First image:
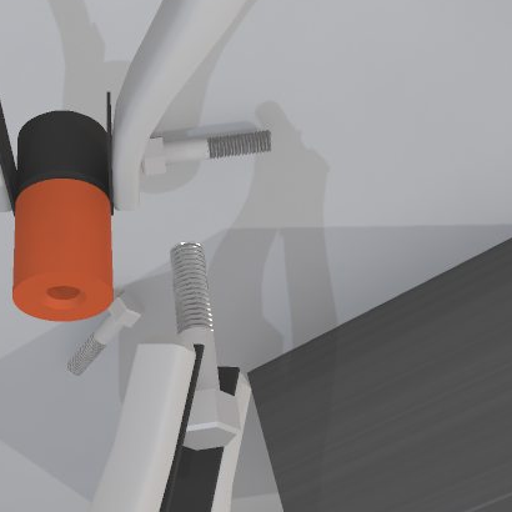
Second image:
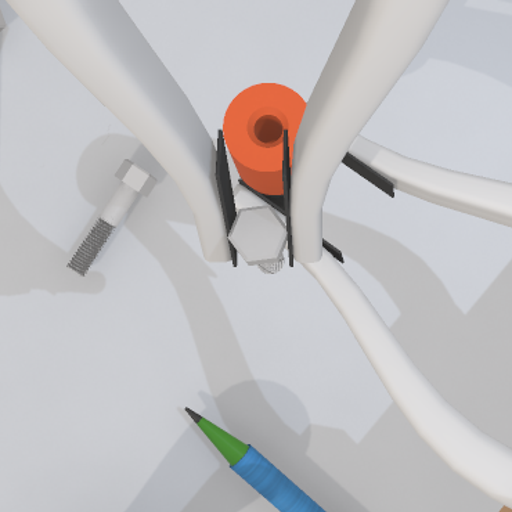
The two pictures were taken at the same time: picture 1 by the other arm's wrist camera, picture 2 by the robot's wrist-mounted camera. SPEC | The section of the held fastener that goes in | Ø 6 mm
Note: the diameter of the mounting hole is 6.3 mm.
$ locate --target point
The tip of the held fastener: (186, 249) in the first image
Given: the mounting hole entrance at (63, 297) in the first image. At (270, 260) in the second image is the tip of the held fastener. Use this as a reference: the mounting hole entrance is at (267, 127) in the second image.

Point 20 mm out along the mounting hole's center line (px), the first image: (63, 394)
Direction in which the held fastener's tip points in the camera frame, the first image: [-0.05, -0.86, 0.51]
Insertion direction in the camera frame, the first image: [-0.04, -0.87, 0.49]
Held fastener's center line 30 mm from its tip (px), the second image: (259, 237)
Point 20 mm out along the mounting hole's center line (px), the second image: (259, 95)
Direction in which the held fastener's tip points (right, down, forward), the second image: [0.02, 0.02, 1.00]
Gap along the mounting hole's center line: 2 mm
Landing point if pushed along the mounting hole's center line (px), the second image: (271, 262)
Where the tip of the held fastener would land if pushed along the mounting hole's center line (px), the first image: (186, 241)
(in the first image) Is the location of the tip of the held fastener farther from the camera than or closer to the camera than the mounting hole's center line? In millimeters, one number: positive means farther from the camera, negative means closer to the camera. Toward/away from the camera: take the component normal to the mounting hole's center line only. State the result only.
-18
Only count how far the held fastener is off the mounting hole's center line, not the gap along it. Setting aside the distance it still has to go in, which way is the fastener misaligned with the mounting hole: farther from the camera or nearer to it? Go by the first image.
Nearer
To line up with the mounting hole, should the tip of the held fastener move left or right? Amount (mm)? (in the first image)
Left, 23 mm
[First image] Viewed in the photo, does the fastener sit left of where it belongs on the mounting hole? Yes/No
No
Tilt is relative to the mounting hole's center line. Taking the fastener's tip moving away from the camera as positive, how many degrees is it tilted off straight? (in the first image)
1.6°
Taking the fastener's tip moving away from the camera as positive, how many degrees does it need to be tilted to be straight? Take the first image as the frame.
-1.6°
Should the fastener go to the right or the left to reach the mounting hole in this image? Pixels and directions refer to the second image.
The left
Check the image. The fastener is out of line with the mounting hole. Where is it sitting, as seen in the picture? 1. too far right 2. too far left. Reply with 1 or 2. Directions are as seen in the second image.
1
